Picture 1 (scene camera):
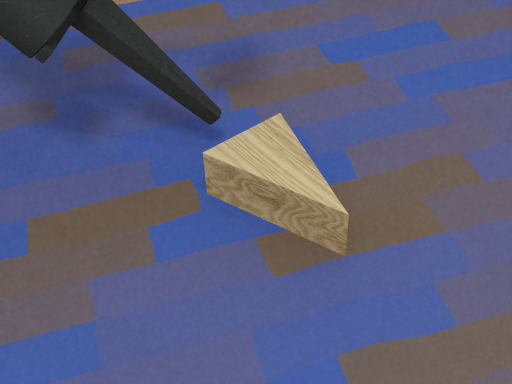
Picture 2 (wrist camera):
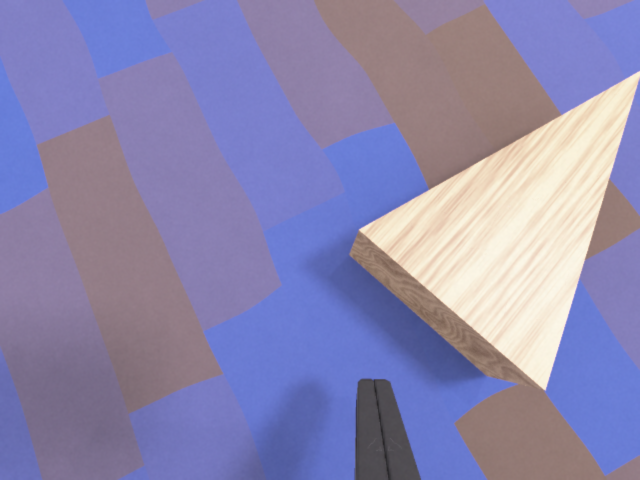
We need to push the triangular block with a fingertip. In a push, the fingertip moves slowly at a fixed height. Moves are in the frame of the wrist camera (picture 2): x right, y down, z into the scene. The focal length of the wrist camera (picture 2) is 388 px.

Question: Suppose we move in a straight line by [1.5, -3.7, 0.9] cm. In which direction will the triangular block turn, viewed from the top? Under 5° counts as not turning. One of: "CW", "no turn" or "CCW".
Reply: CW
